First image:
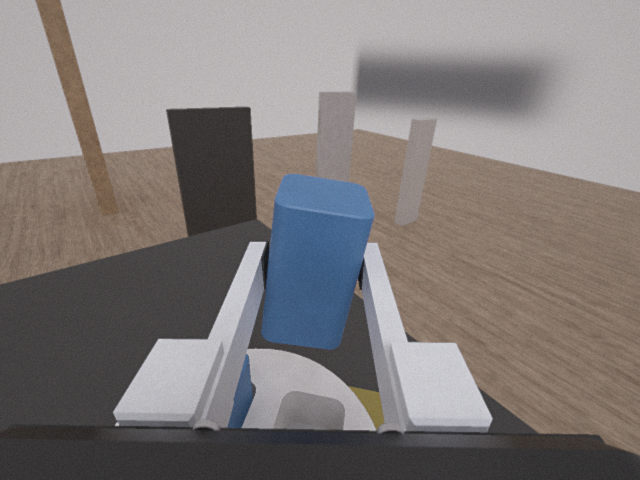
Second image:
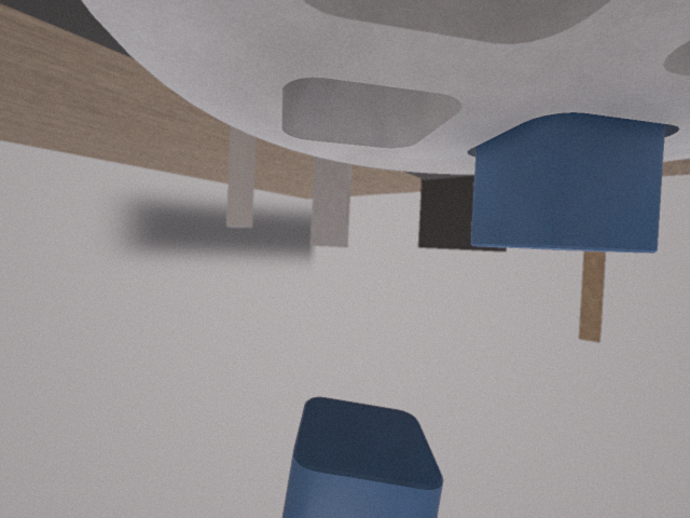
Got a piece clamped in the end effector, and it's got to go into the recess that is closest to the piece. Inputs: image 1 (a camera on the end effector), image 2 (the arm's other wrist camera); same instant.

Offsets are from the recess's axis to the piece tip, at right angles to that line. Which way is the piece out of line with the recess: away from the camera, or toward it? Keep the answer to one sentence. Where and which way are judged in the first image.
It is out of line away from the camera.
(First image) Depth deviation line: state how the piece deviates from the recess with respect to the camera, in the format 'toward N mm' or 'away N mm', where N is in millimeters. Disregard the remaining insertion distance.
away 2 mm
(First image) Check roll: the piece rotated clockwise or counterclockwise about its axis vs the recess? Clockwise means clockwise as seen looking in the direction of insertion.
Counterclockwise
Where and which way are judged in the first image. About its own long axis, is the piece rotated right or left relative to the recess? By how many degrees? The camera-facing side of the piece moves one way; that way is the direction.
10 degrees right
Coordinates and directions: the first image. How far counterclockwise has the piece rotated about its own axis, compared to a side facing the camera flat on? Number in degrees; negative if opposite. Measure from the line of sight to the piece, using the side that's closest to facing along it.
4
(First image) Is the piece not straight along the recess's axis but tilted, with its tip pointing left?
Yes
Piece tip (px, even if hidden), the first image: (302, 317)
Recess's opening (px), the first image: (308, 425)
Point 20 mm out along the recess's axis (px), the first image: (309, 406)
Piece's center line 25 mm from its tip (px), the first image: (309, 279)
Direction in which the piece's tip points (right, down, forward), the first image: [-0.16, 0.87, 0.46]
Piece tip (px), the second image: (364, 432)
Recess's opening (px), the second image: (361, 121)
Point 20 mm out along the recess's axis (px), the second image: (358, 192)
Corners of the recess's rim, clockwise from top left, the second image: (281, 72), (477, 98), (407, 150), (282, 137)
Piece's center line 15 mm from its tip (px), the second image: (356, 482)
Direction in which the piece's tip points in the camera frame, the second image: [0.16, -0.99, -0.01]
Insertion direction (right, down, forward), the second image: [0.05, -1.00, -0.02]
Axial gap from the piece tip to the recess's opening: 90 mm
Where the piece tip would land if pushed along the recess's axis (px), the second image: (380, 125)
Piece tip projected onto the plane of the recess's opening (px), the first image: (300, 421)
